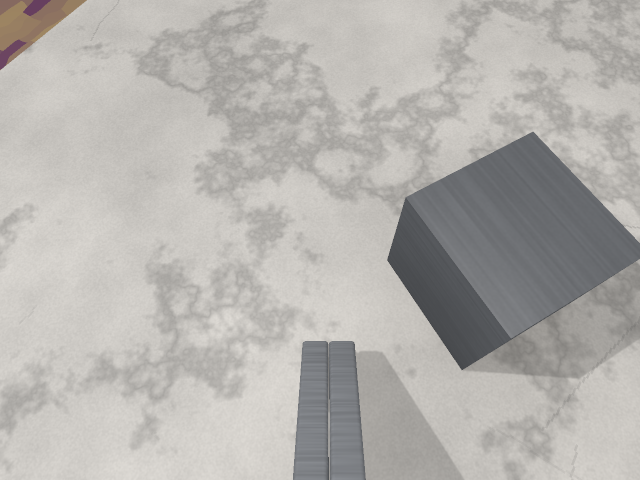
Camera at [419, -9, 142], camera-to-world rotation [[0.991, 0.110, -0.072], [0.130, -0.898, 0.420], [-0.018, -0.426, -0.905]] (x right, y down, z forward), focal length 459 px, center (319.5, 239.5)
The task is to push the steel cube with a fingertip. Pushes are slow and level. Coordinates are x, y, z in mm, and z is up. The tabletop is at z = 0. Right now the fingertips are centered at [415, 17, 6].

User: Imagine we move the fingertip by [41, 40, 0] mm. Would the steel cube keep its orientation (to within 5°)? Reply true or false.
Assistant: false
